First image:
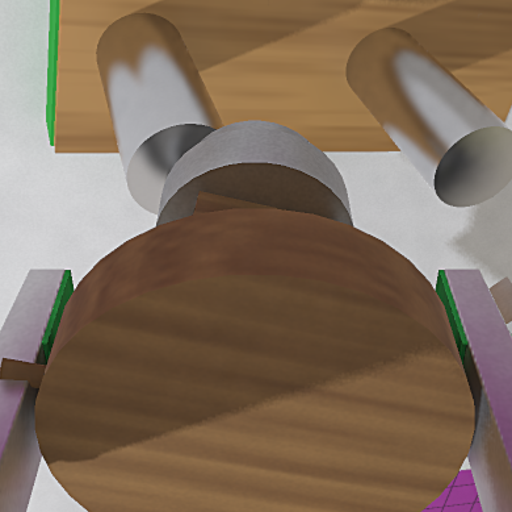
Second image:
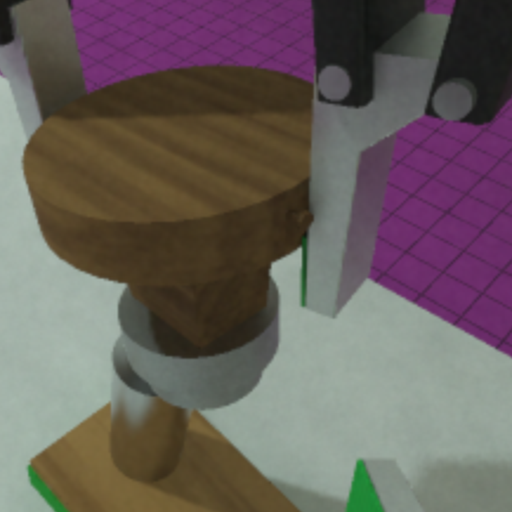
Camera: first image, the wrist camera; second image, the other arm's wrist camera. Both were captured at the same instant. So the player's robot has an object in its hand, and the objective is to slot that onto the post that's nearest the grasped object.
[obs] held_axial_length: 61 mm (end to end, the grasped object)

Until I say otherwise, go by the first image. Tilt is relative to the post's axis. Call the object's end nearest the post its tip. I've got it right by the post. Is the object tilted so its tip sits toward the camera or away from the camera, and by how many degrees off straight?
Tip away from the camera, 8°
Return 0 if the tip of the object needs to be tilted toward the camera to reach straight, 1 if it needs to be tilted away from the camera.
0
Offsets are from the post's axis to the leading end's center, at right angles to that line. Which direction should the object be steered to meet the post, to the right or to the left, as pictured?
It should be steered to the left.
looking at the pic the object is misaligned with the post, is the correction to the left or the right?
to the left
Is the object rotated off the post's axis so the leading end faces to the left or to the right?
right
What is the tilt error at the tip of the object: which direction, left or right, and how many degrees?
Right, 15°
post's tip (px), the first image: (183, 172)
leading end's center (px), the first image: (254, 181)
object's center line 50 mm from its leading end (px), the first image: (254, 374)
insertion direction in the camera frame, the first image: [-0.28, -0.55, 0.78]
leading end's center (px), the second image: (204, 365)
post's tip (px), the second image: (157, 357)
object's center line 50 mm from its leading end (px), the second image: (184, 185)
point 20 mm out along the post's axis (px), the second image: (163, 311)
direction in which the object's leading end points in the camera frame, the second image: [0.15, 0.71, 0.69]
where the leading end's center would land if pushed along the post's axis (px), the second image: (200, 382)
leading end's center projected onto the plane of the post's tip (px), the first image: (243, 159)
